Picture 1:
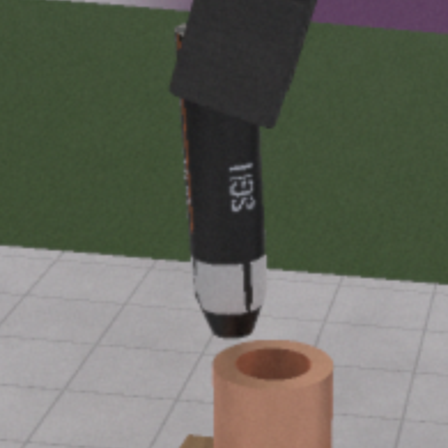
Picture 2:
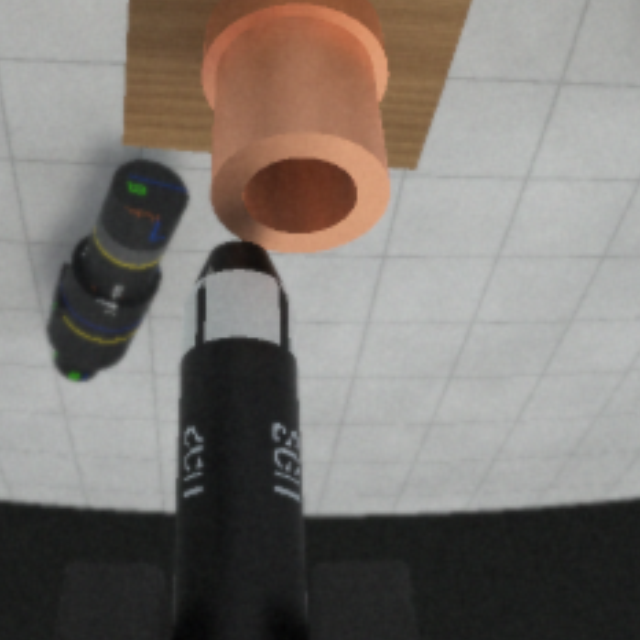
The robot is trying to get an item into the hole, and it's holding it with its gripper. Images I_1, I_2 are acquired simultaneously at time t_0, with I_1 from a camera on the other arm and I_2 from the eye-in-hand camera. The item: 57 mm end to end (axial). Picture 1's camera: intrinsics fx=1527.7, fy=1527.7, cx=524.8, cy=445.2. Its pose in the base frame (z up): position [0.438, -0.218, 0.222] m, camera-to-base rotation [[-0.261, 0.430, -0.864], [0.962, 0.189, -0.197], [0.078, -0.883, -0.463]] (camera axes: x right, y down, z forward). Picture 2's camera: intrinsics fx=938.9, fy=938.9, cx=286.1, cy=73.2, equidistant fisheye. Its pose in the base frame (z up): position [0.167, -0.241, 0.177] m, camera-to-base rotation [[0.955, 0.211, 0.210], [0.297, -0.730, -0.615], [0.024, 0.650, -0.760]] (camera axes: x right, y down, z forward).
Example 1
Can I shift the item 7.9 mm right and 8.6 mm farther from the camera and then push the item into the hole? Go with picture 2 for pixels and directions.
No. That move goes the wrong way. Tilt the item's back end 2° closer to the camera, pivoting on its tip. Shift the item 7.9 mm right and 8.6 mm closer to the camera. Then push it straight in.
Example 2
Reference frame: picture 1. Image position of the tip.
(232, 330)
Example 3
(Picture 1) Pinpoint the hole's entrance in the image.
(273, 363)
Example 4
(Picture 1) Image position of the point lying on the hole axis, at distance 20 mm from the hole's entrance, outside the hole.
(273, 263)
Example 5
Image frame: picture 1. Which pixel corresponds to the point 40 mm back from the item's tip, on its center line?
(220, 125)
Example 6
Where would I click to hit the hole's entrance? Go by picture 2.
(300, 197)
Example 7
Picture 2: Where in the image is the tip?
(238, 258)
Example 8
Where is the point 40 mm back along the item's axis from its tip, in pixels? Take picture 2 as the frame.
(239, 558)
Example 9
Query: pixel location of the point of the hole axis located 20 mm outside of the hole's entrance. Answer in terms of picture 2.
(306, 331)
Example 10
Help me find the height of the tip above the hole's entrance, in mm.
2.8 mm
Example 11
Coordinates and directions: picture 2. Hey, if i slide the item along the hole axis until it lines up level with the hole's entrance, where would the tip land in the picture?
(239, 241)
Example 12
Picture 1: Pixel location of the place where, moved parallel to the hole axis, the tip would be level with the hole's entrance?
(233, 344)
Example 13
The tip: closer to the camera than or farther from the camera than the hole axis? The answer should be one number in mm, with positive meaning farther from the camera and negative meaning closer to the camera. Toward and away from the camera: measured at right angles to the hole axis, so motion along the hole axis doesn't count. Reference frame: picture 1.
8.9
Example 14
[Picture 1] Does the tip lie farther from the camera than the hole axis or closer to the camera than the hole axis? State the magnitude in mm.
farther, 8.9 mm
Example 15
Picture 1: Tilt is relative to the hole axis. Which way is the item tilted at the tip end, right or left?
Right
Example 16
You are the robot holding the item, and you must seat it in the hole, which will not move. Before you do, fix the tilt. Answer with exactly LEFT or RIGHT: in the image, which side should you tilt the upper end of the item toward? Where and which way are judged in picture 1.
RIGHT
